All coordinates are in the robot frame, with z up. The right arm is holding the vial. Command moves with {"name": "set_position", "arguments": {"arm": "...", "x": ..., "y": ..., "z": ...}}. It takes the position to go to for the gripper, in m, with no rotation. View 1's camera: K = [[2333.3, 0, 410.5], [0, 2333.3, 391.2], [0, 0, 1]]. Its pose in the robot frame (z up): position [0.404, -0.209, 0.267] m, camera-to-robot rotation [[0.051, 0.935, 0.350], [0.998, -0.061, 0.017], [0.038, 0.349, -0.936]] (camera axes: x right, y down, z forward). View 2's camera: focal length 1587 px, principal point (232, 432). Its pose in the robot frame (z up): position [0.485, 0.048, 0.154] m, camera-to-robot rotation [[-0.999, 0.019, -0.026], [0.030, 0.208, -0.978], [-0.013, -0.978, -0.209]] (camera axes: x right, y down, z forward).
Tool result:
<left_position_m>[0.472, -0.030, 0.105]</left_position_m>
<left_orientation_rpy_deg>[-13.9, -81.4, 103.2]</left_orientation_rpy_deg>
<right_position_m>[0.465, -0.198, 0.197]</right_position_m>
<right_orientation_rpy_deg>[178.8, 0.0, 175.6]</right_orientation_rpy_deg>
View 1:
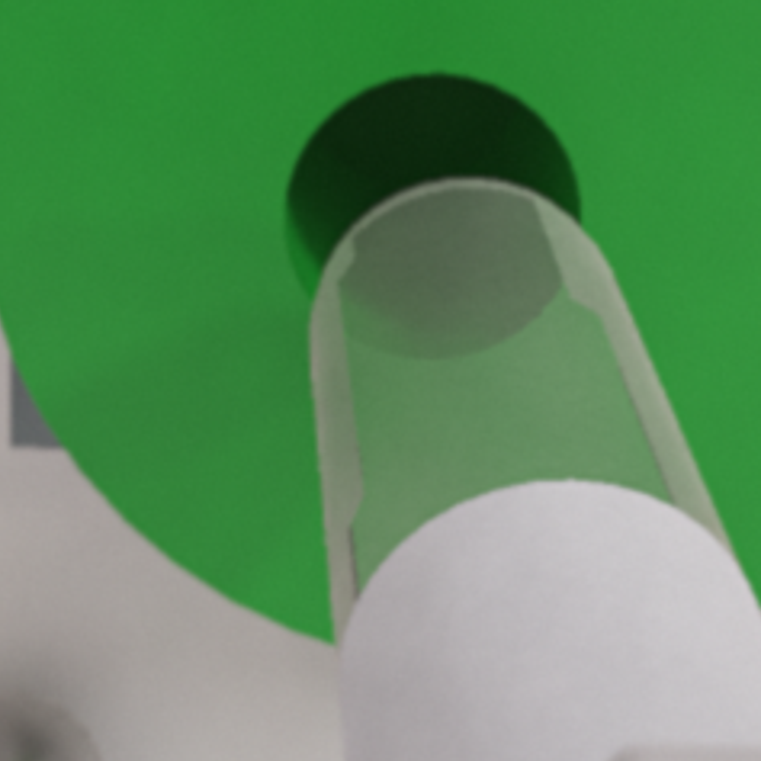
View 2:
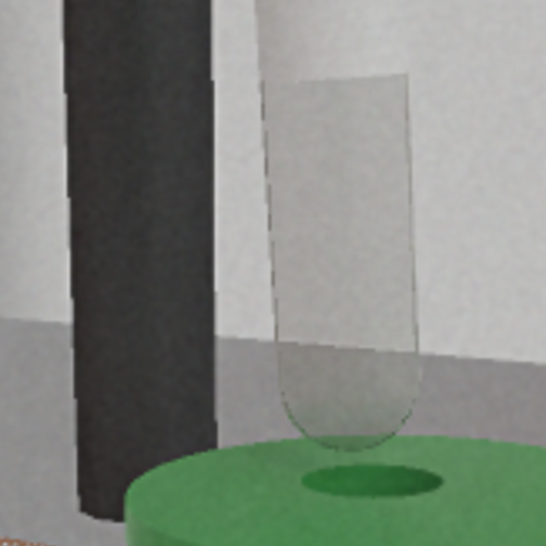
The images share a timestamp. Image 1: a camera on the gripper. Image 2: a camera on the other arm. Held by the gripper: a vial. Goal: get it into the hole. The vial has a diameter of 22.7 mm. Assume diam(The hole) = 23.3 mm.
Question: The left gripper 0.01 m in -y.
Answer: {"name": "set_position", "arguments": {"arm": "left", "x": 0.472, "y": -0.040, "z": 0.105}}
